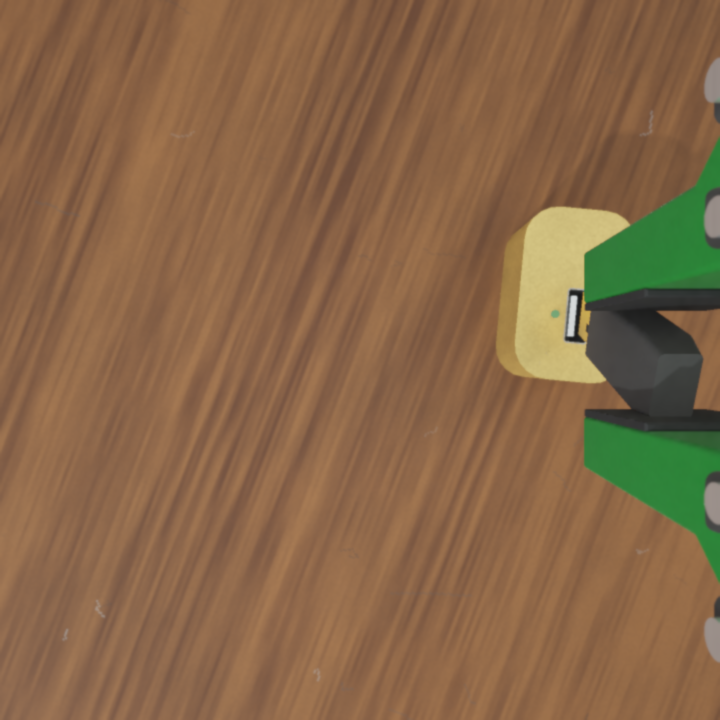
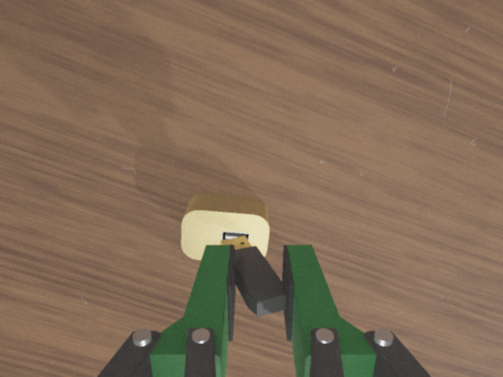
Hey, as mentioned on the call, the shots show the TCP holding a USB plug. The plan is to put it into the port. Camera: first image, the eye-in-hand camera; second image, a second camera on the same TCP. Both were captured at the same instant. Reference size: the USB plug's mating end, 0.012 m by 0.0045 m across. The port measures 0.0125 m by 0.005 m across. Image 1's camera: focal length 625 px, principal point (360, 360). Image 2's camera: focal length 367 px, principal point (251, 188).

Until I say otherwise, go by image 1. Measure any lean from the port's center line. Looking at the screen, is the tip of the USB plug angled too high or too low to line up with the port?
Too high
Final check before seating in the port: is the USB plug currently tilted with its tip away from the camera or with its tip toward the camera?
It is tilted with its tip 7° away from the camera.
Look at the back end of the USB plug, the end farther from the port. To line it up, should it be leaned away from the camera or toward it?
Away
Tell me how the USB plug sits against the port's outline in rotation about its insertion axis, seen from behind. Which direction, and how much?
Counterclockwise, 5 degrees
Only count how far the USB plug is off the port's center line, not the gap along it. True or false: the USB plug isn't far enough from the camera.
False
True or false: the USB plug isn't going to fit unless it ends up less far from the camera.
True
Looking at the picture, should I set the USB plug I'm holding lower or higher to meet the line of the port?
lower
